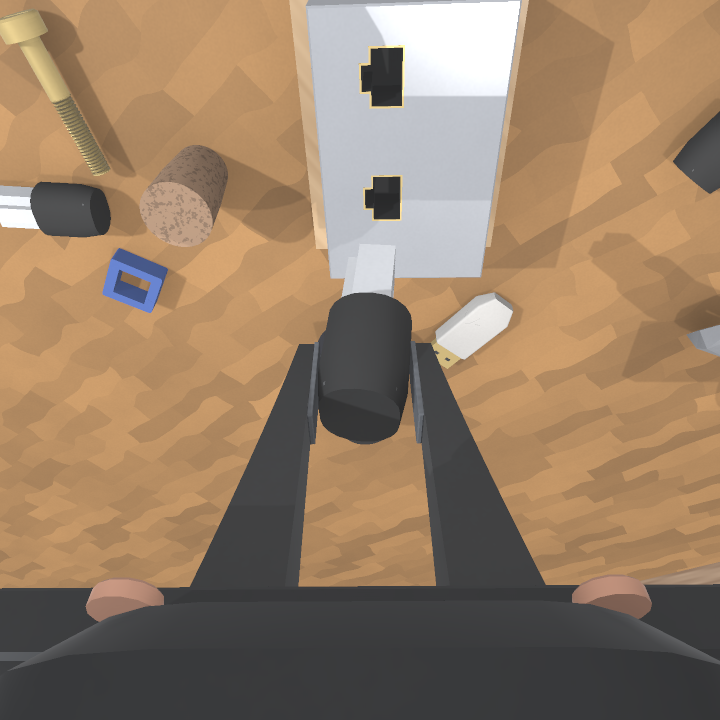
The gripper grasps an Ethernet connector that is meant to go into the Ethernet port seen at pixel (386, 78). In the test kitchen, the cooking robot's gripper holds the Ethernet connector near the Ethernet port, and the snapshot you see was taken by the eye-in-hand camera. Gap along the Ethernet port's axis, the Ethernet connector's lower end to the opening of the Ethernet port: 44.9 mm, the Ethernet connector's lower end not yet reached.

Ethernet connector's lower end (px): (377, 267)
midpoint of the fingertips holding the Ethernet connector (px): (364, 355)
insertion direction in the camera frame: [0.04, -0.70, 0.72]
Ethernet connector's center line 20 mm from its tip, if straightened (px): (376, 336)
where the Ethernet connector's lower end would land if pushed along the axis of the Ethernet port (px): (379, 166)
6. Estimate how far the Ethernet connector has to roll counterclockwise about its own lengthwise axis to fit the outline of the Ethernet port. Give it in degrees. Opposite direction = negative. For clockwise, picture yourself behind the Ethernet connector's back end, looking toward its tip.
1
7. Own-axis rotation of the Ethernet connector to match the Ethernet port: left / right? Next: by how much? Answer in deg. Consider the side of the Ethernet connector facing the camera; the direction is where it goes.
1° left
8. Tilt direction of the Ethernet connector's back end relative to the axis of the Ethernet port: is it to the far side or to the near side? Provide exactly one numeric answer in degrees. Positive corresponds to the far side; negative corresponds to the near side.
8
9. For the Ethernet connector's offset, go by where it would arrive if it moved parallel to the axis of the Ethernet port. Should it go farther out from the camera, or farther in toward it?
Farther in toward the camera, 20 mm.
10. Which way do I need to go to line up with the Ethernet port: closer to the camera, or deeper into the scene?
Closer to the camera.
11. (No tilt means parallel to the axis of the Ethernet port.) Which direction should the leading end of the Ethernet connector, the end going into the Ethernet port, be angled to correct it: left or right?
left
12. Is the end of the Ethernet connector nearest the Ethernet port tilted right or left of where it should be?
right
